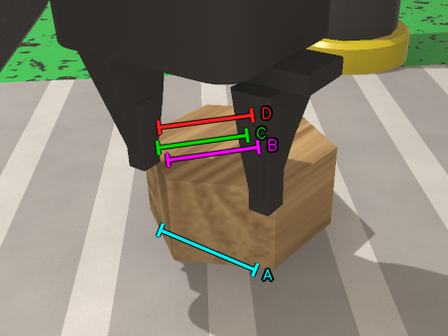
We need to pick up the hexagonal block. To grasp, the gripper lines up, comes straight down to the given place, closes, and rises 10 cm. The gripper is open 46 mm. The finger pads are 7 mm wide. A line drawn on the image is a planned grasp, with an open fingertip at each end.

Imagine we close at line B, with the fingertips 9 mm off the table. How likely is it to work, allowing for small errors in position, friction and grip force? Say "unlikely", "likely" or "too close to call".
unlikely
